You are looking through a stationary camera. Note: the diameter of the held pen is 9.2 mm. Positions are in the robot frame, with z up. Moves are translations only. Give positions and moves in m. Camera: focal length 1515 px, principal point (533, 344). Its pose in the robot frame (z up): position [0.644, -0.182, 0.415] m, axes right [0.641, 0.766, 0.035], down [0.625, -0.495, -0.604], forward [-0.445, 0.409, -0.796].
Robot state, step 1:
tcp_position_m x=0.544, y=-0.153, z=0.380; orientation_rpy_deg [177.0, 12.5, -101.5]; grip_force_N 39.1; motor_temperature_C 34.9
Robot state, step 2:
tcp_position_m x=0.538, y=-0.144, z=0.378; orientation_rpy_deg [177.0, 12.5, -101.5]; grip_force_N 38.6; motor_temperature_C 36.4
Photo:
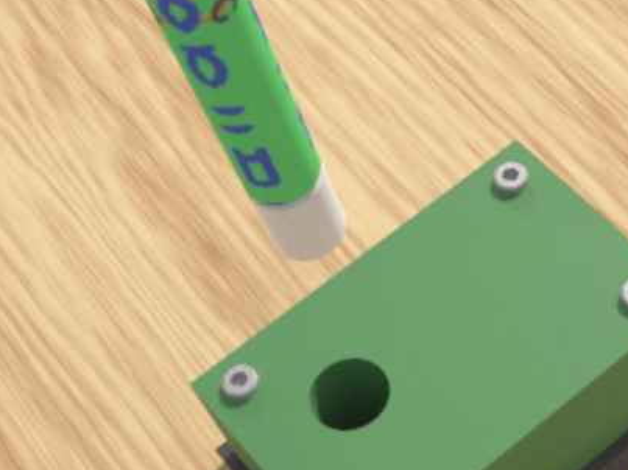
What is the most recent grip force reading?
38.6 N
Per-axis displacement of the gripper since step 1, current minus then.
x=-0.006, y=0.009, z=-0.002
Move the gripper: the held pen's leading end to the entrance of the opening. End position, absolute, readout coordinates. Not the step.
x=0.539, y=-0.142, z=0.343
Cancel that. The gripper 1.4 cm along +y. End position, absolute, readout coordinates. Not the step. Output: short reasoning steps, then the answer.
Now at x=0.538, y=-0.144, z=0.378
Move by x=0.000, y=0.014, z=0.000
x: 0.538 + 0.000 = 0.538
y: -0.144 + 0.014 = -0.130
z: 0.378 + 0.000 = 0.378
=> x=0.538, y=-0.130, z=0.378
